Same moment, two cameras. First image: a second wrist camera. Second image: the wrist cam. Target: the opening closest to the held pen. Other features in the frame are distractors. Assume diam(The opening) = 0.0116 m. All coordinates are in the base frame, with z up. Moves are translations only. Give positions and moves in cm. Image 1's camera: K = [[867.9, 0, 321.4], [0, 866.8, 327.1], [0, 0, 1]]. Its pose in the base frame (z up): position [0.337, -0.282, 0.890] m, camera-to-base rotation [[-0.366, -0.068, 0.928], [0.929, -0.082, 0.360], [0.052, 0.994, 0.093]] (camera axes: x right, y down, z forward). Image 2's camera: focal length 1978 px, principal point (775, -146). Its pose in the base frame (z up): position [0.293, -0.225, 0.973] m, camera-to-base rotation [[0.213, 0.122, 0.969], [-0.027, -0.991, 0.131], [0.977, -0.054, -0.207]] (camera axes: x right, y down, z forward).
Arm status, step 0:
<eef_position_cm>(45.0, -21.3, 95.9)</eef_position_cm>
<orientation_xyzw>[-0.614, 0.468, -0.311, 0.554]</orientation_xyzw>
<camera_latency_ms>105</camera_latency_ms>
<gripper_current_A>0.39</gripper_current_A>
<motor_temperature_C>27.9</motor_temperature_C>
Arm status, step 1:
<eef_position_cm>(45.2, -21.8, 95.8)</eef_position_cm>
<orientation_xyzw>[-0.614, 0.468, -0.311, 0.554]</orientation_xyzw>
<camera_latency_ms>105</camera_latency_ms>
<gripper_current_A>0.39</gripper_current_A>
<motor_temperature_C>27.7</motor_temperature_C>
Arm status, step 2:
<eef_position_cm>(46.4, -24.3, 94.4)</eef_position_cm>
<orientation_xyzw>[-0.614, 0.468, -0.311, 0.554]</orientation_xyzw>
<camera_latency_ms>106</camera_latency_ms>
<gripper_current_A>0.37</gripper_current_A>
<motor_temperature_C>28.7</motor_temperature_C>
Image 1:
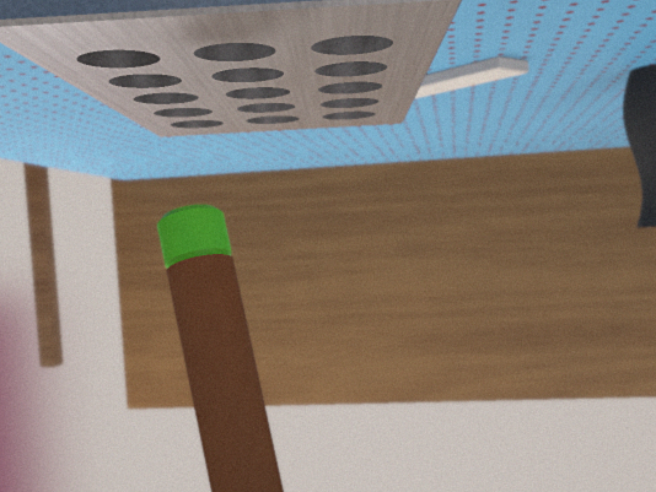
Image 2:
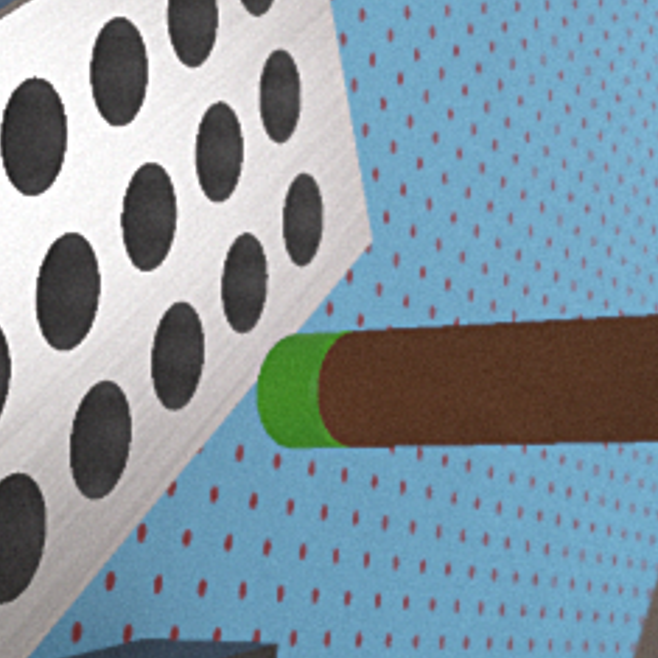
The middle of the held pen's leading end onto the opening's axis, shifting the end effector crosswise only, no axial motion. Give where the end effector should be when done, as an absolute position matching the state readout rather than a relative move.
(46.7, -24.8, 94.4)
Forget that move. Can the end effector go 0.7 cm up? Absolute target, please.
(46.4, -24.3, 95.1)
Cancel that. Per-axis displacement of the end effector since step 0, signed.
(1.4, -3.0, -1.5)
